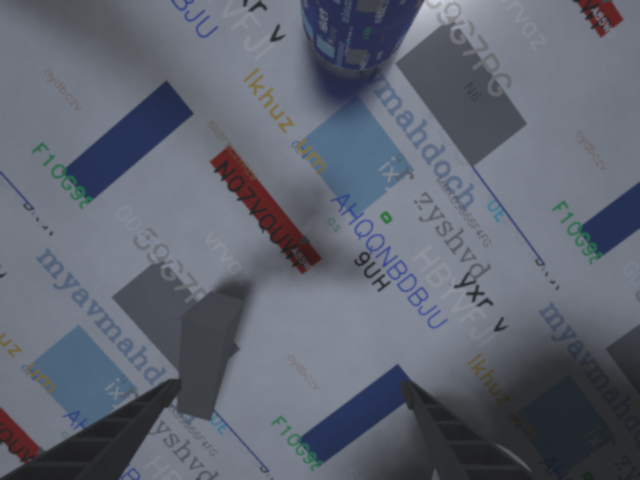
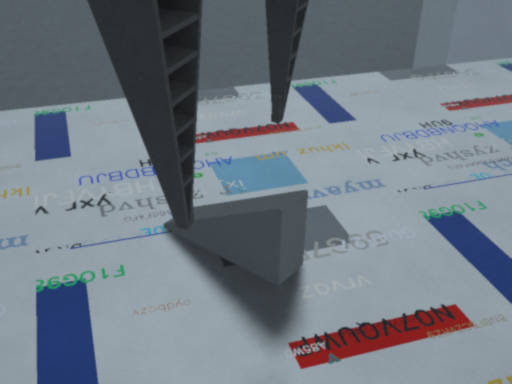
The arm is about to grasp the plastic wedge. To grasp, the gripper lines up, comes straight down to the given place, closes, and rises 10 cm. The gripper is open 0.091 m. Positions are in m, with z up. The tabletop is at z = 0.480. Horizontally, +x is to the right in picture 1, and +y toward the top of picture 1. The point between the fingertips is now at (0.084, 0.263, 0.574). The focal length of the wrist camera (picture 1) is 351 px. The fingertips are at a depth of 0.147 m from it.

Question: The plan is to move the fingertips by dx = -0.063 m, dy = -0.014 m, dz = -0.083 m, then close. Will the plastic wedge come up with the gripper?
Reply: Yes.

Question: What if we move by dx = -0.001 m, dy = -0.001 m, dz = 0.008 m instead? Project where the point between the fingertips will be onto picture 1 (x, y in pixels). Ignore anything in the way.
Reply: (286, 396)

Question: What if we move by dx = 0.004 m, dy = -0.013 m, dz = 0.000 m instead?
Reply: (300, 413)

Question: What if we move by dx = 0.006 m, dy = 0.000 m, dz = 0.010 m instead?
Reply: (305, 397)

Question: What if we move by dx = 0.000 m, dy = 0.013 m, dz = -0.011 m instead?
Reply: (292, 343)

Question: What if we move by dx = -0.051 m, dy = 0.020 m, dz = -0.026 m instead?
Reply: (188, 318)

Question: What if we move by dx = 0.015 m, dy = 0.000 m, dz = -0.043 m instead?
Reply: (324, 343)

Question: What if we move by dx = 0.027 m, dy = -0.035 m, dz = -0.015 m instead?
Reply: (351, 439)
